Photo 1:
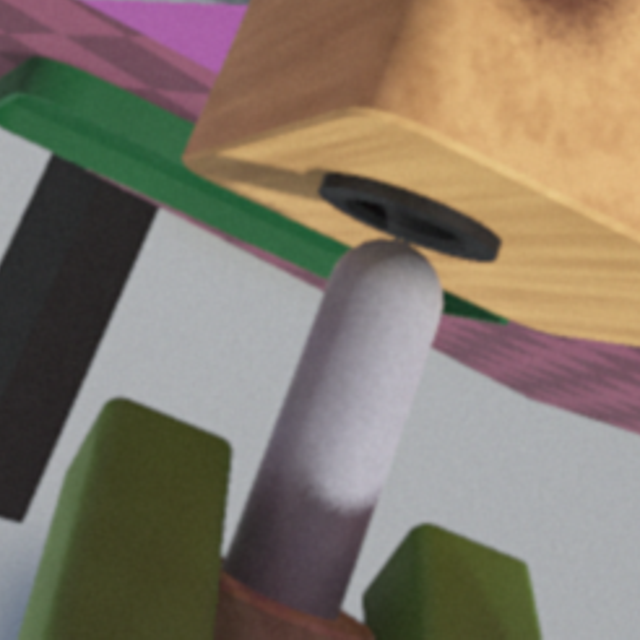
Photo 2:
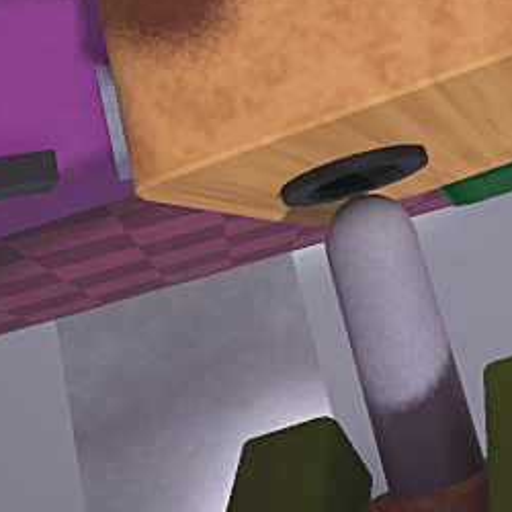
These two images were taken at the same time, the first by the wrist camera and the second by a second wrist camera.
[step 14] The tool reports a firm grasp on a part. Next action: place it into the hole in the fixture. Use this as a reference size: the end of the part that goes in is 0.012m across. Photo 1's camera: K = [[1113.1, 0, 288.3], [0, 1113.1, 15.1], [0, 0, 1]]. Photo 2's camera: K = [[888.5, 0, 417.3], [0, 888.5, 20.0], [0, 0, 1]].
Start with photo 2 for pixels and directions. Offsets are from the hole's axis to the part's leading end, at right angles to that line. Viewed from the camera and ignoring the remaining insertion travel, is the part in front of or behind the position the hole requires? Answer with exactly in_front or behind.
in_front

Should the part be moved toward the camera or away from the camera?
away from the camera
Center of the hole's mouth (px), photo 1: (405, 225)
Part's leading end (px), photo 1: (403, 243)
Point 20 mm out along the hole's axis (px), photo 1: (339, 410)
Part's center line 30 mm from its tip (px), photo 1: (299, 534)
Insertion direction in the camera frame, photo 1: [0.37, -0.88, 0.31]
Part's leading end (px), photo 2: (358, 196)
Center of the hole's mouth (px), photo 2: (357, 182)
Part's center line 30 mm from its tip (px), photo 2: (425, 434)
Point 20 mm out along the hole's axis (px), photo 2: (399, 333)
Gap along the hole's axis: 2 mm
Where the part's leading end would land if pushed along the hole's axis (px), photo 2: (354, 181)
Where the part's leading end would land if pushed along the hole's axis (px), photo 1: (410, 225)
